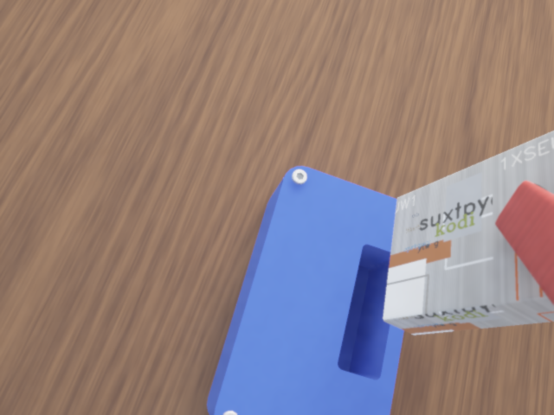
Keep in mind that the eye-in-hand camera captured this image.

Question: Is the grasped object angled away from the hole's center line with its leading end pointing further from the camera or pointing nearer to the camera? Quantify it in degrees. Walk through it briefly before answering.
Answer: Leading end at x=405, y=262
30 mm back along its center line: x=488, y=240
If it were straight, that would be at x=460, y=242
The difference has a component of 31.6 px further from the camera
At about 3.13 px/mm, that's 31.6 / 3.13 = 10.1 mm
Its back end leans asin(10.1 / 30) = 20° that way, so its leading end points nearer to the camera
Answer: nearer, 20 degrees

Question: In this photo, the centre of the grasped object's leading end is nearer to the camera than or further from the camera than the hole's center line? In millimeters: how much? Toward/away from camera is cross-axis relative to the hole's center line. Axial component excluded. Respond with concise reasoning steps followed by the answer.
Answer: Leading end at x=405, y=262, hole at x=371, y=309
Gap along the axis ≈ 21.9 mm
Pushed straight in, it lands at x=376, y=272
Its miss has a component of 16.3 px further from the camera
Scale that way ≈ 2.48 px/mm
Offset = 16.3 / 2.48 = 6.6 mm
Answer: further, 6.6 mm

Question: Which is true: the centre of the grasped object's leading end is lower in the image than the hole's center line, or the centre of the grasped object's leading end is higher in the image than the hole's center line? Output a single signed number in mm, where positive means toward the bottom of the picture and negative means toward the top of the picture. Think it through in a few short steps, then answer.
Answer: Leading end at x=405, y=262, hole at x=371, y=309
Gap along the axis ≈ 21.9 mm
Pushed straight in, it lands at x=376, y=272
Its miss has a component of 33.4 px toward the top of the picture
Scale that way ≈ 2.79 px/mm
Offset = 33.4 / 2.79 = 12.0 mm
Answer: -12.0
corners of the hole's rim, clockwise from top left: x=363, y=242, x=402, y=256, x=379, y=381, x=336, y=368
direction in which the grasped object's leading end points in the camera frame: [-0.53, 0.30, 0.79]
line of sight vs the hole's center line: 25 degrees
